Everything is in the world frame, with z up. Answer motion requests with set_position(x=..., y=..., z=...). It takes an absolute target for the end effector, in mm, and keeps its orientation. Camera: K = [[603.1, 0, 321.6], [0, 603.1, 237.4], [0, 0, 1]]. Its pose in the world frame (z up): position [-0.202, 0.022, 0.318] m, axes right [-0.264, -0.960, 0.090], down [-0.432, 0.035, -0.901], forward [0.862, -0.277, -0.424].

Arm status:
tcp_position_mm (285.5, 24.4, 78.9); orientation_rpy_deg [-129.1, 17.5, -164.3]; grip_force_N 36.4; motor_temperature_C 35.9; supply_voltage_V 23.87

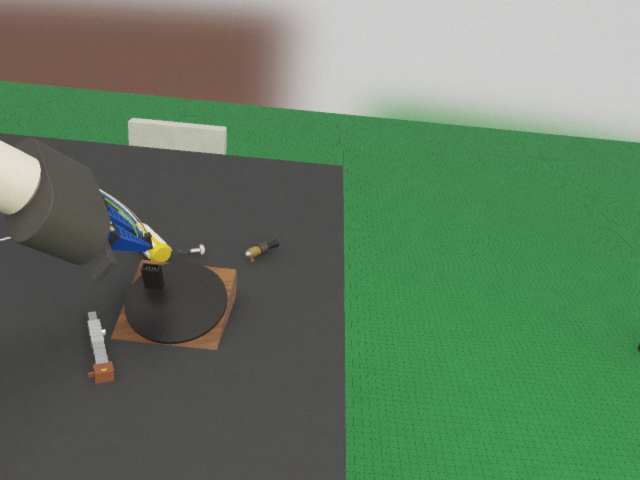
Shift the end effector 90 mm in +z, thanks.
set_position(x=285.5, y=24.4, z=168.9)
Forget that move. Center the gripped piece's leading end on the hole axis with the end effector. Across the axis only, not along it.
set_position(x=284.9, y=23.0, z=78.8)
